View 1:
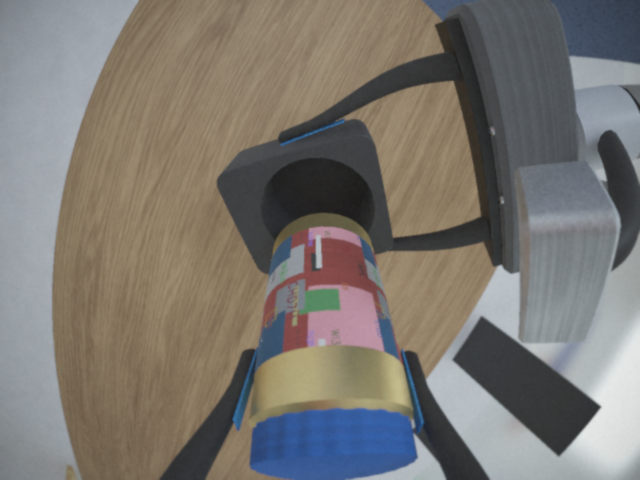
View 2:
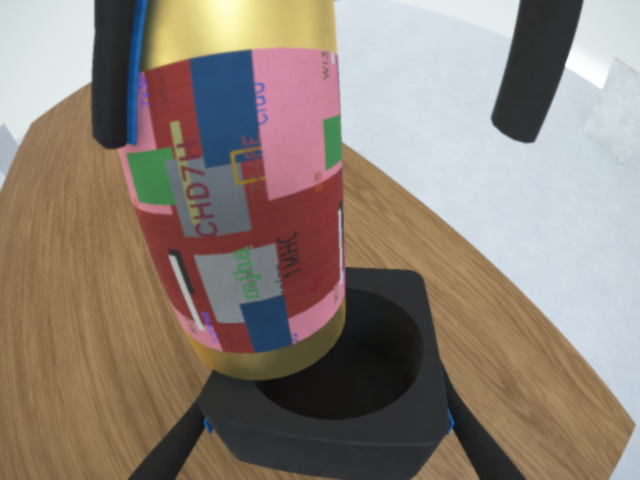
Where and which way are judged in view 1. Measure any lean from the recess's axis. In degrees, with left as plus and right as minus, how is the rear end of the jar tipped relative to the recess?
-3°
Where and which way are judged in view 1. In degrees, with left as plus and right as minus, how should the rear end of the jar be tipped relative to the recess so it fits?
+3°
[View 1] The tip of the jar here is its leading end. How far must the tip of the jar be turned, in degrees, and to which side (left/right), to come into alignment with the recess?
3 degrees, right
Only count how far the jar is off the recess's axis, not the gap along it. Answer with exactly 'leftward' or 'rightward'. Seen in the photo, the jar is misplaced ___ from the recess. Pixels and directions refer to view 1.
rightward
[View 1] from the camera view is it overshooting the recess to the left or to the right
to the right
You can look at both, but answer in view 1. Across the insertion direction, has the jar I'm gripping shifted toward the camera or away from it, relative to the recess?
It has shifted away from the camera.
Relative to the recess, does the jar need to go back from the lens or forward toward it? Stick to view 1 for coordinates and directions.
Forward toward the lens, 22.3 mm.
